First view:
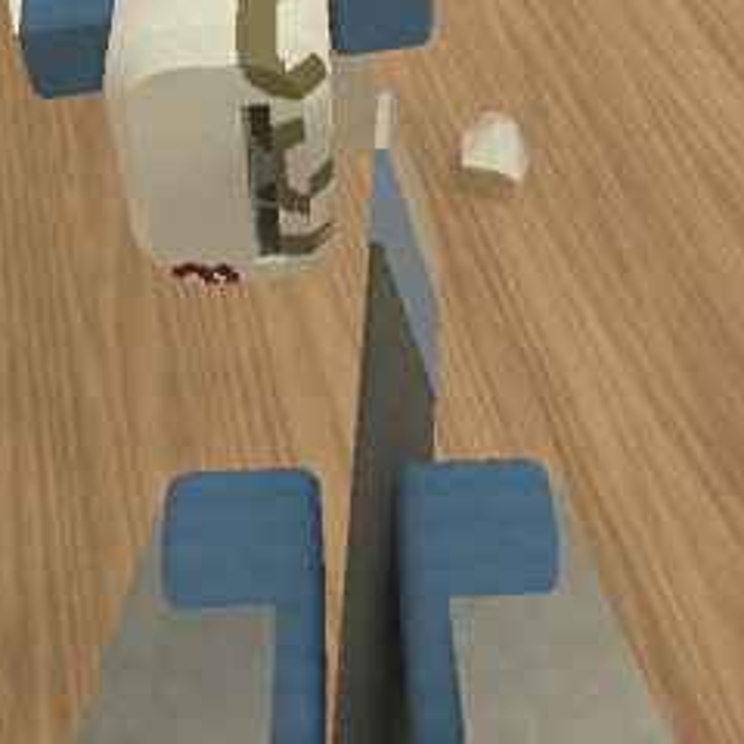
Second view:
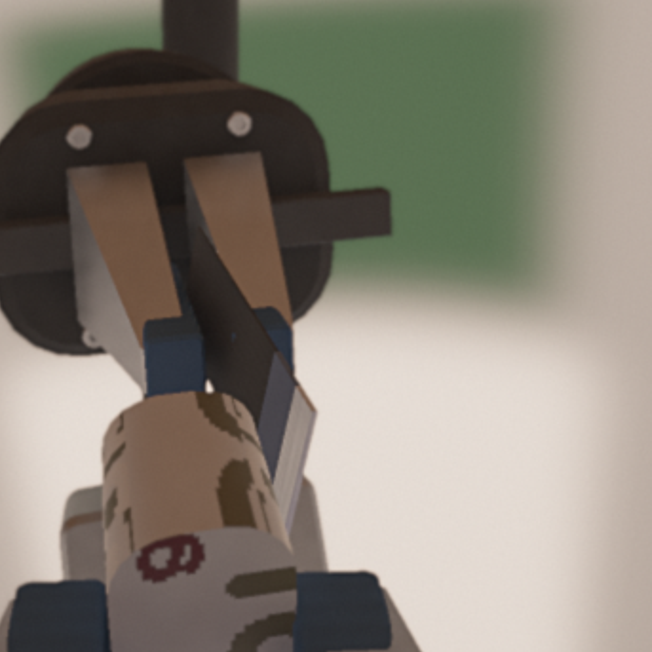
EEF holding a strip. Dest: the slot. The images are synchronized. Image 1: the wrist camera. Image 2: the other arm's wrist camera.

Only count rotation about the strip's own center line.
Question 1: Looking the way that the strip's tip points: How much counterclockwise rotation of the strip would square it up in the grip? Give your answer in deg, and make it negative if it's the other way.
-12
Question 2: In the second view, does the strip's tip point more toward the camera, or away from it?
Toward
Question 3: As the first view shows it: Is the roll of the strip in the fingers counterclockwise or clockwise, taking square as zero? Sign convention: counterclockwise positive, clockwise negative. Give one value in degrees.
+12
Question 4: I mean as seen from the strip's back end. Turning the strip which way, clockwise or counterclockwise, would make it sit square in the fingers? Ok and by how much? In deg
Clockwise, 12°
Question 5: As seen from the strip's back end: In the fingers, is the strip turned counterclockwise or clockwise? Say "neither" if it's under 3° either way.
Counterclockwise
